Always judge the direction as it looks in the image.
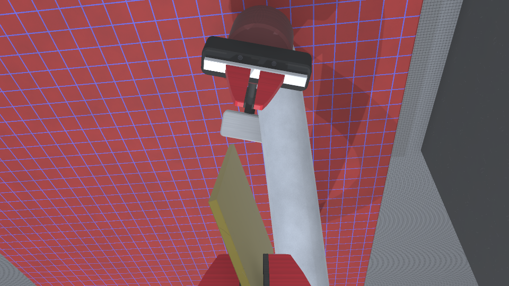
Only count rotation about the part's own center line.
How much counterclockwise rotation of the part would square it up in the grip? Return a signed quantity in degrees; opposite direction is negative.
-20
